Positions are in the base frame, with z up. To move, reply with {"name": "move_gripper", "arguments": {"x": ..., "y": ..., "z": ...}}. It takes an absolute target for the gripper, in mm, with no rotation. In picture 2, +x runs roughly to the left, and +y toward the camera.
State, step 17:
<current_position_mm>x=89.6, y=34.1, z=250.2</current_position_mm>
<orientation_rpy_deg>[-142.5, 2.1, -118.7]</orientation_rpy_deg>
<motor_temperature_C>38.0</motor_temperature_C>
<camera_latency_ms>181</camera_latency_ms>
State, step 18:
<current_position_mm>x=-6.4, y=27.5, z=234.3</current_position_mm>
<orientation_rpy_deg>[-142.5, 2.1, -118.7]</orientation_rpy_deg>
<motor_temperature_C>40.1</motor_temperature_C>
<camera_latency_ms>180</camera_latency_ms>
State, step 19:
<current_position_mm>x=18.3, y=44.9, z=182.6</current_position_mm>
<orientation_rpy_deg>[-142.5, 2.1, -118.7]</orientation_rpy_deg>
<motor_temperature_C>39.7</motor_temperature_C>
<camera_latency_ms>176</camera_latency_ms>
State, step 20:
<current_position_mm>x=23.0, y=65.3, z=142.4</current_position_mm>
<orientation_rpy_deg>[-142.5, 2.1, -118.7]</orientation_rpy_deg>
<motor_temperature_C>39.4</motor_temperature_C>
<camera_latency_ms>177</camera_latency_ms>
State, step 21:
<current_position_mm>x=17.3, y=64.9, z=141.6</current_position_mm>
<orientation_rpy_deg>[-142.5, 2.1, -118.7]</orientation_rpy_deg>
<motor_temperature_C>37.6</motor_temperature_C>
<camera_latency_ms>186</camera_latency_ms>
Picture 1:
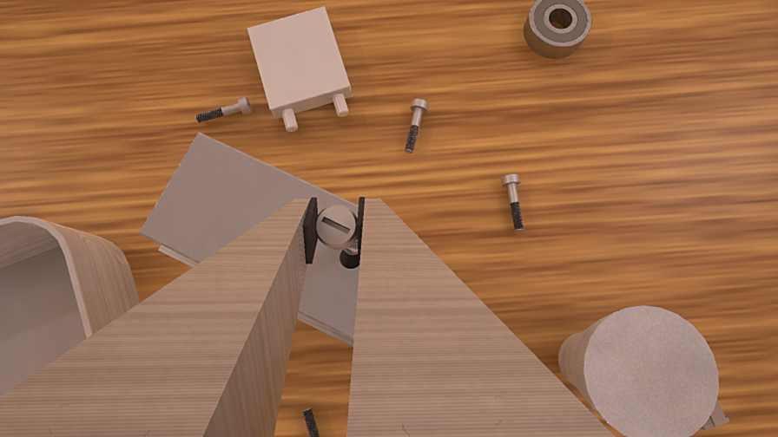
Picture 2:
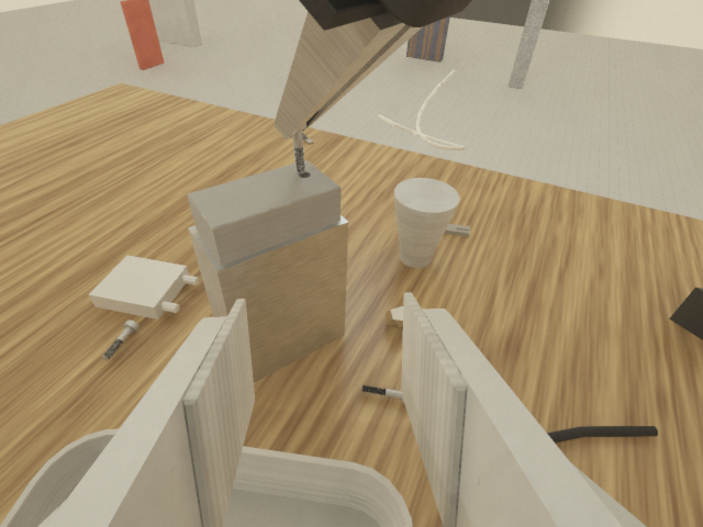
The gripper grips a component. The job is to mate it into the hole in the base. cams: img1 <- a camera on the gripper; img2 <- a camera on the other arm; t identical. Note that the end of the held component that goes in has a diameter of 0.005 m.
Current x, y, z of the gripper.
x=17.3, y=64.9, z=141.6
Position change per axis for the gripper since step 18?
x=23.7, y=37.4, z=-92.7
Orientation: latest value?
[-142.5, 2.1, -118.7]
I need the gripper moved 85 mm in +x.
{"name": "move_gripper", "arguments": {"x": 102.3, "y": 64.9, "z": 141.6}}
